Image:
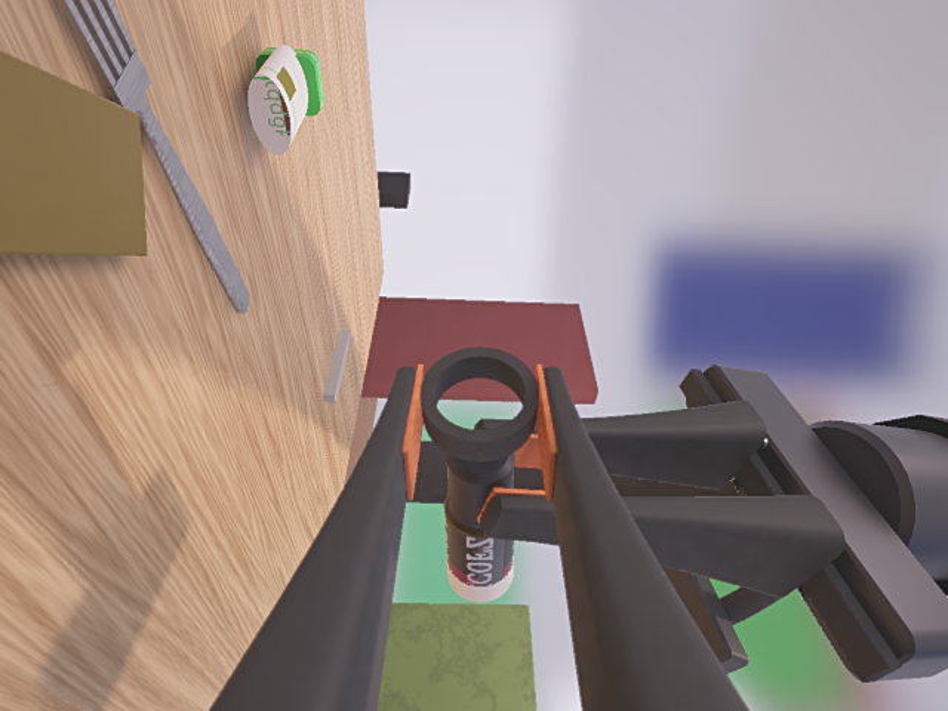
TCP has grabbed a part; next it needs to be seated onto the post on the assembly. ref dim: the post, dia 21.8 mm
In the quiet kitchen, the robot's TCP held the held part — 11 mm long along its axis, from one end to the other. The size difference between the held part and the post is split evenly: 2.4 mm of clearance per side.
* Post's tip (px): x=480, y=452
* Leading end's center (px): x=479, y=412
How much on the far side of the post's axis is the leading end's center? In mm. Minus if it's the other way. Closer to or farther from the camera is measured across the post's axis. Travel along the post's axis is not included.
2.2
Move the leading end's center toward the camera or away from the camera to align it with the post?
Toward
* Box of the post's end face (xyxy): [452, 432, 508, 474]
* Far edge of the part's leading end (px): x=479, y=369
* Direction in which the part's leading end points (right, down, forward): [0.01, 0.66, 0.75]
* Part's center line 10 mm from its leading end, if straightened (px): x=479, y=387
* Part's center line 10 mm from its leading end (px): x=479, y=392
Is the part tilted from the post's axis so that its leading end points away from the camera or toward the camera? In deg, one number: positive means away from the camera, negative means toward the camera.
10.2
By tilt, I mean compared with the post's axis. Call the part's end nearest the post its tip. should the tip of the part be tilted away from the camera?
no
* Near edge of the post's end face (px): x=480, y=474
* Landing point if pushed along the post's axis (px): x=479, y=447
